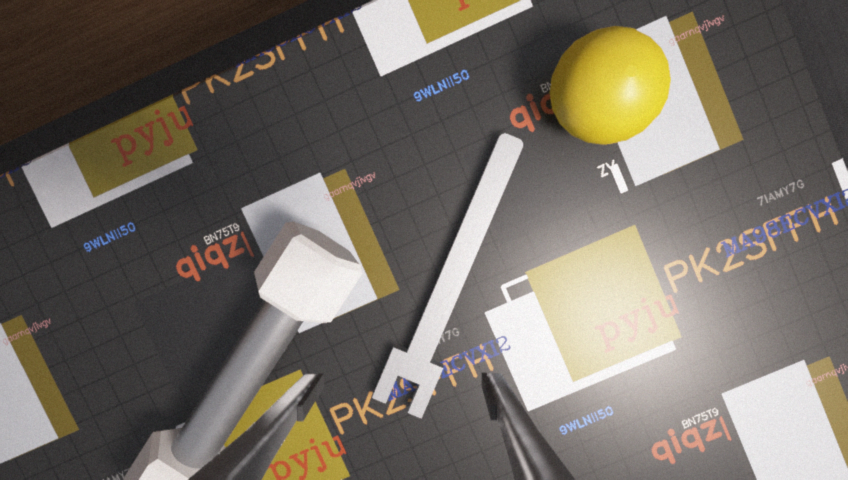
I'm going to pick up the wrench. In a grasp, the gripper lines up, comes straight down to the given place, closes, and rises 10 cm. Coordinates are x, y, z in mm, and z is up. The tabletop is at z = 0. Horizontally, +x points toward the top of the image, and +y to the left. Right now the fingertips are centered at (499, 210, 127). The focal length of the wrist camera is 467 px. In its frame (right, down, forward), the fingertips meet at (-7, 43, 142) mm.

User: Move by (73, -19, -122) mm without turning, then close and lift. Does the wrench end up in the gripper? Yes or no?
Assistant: No

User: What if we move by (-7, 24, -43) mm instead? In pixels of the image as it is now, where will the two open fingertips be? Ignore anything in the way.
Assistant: (289, 356) and (409, 355)

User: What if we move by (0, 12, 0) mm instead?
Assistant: (286, 379) and (443, 378)
